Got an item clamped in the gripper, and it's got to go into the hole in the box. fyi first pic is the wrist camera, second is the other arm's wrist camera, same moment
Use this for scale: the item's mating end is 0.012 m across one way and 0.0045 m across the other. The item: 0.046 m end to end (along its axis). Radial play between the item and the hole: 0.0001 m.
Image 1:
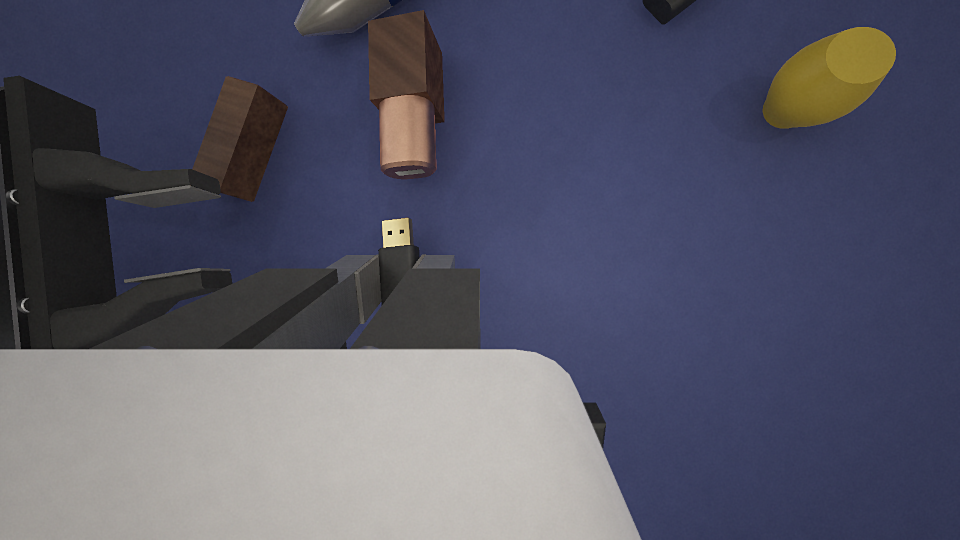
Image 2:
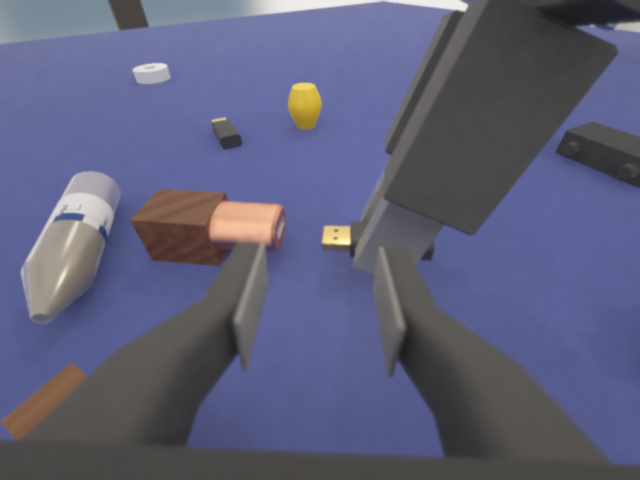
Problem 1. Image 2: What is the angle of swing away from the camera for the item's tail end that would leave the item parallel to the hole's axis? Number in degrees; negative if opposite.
-2
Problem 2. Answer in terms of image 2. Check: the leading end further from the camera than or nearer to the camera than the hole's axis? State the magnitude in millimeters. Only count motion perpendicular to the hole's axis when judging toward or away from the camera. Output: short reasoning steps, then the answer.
Image 2: leading end at (323, 237), hole at (281, 227)
Image 1: leading end at (396, 219), hole at (410, 172)
Let g be the gap along the axis, d the offset away from image 2's camera, and s the offset downward in image 2
s ≈ 3.4 mm
In image 2 it looks 18.6 mm out along the axis: 0.97 g + 0.24 d = 18.6
In image 1 it looks -6.1 mm across the axis (right is positive): 0.94 d - 0.34 s = -6.1
Solving: g = 20.5 mm, d = -5.3 mm
So: Nearer, 5.3 mm
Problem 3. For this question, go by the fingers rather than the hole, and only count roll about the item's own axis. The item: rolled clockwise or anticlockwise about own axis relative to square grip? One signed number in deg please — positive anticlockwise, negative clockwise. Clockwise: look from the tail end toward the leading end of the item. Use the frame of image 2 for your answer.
9
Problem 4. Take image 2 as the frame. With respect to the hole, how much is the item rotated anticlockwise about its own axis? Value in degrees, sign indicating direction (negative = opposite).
-1
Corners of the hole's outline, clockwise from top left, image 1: (394, 172), (421, 169), (425, 172), (399, 175)
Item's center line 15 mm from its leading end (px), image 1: (399, 254)
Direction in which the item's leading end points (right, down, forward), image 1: [-0.09, -0.99, 0.08]
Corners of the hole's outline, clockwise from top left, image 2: (283, 215), (284, 223), (278, 240), (277, 232)
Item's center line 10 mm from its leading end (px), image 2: (345, 238)
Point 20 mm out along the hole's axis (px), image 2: (323, 230)
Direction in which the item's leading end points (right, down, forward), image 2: [-1.00, -0.04, 0.09]
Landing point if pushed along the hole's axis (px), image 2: (277, 234)
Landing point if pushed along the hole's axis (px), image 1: (395, 173)
